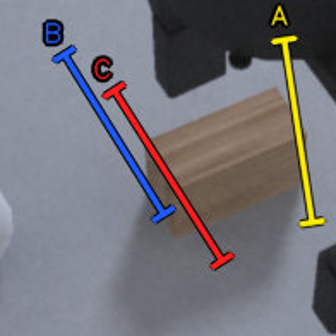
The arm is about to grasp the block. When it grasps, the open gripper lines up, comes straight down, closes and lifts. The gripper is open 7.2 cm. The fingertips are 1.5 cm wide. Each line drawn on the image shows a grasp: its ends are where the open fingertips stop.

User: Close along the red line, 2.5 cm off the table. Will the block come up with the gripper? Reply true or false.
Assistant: true
